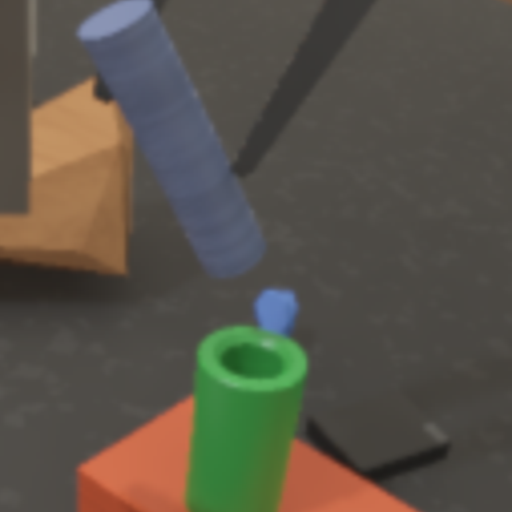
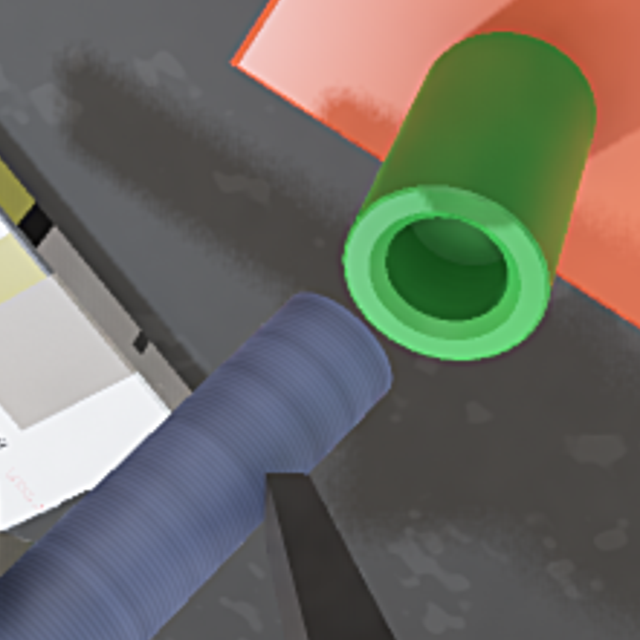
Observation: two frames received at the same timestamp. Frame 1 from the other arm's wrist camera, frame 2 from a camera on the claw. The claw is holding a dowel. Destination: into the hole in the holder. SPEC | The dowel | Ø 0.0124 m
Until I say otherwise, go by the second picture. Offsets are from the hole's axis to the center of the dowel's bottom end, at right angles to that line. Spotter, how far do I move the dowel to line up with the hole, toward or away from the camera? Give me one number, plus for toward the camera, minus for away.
-1.5 mm

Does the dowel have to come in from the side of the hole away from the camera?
No

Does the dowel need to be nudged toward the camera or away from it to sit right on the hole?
Away from it

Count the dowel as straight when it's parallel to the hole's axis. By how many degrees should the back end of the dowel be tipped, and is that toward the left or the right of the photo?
19°, toward the right.

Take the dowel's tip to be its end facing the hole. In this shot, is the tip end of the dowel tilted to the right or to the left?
It's tilted to the right.

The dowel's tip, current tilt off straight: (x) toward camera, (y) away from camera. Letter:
x

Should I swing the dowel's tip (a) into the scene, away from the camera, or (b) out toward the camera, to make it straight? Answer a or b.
a

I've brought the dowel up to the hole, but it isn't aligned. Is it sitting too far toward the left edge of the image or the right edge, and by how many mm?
The left edge, 6.9 mm

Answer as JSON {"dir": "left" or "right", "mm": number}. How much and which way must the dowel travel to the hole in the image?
{"dir": "right", "mm": 6.9}
